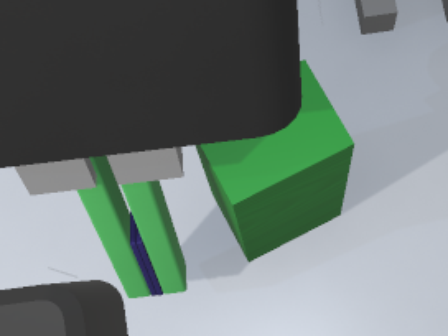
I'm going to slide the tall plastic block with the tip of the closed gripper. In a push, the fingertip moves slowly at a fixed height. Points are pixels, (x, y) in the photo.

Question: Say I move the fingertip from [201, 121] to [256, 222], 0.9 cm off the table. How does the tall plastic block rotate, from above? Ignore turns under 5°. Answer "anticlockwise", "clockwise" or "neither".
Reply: anticlockwise

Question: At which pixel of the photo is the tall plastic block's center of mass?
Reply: [273, 172]

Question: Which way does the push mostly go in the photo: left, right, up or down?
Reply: down
